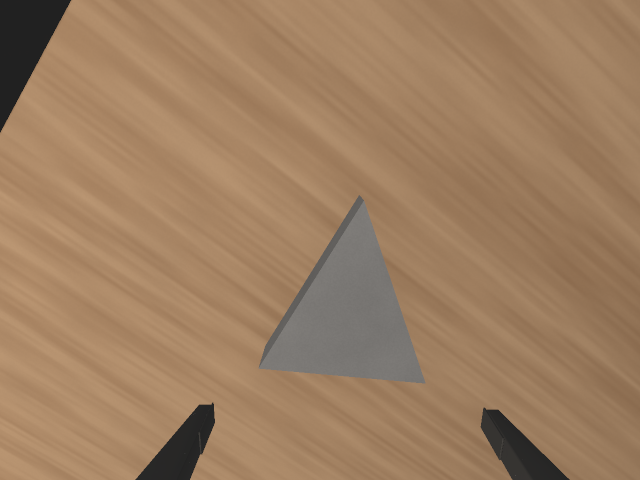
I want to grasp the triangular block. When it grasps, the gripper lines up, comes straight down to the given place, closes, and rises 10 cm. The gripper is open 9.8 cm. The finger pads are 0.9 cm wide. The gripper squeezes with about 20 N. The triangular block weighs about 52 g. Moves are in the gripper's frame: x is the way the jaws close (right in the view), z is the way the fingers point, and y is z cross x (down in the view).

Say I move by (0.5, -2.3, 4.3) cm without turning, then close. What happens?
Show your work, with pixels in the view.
Open fingertips: (249, 305) and (459, 308)
Their height above the table: 0.6 cm
Way in: clear.
The fingers overlap it by 1.4 cm from their tips.
Width at the pads: 5.2 cm
Once gripped, the pads press on it about 25° from head-on.
Weight: about 52 g
Center of mass: (347, 312), 0.2 cm horizontally from the middle of where it's gripped
The pads can hold that.
Answer: It's held firmly, and lifts cleanly.

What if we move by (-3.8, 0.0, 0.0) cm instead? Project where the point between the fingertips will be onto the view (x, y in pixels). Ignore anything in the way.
(244, 413)
